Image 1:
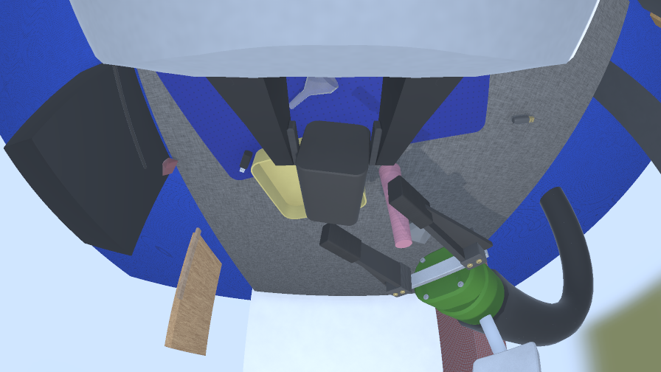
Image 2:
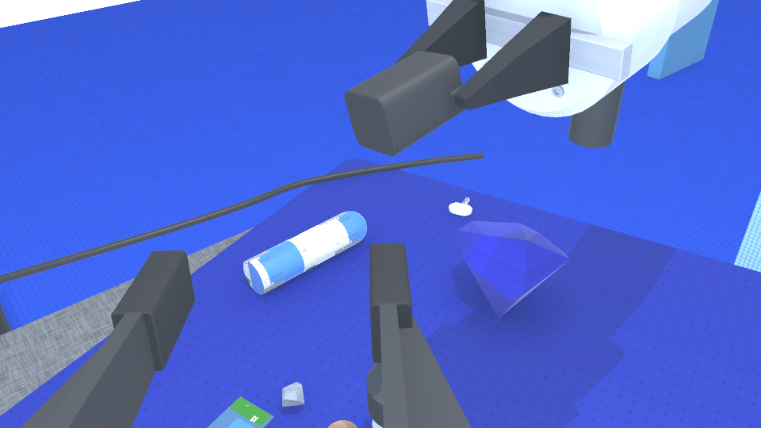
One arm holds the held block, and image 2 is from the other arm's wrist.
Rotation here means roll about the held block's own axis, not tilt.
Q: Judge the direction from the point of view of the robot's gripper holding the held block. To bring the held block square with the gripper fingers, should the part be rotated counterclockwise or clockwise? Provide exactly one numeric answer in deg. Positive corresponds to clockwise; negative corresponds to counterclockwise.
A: -8

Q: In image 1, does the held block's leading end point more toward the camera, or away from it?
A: Away

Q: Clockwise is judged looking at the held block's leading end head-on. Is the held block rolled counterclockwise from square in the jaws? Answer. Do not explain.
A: Yes

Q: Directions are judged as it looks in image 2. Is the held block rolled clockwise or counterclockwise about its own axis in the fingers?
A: Counterclockwise

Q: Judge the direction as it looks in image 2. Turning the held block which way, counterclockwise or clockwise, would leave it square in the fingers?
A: Clockwise
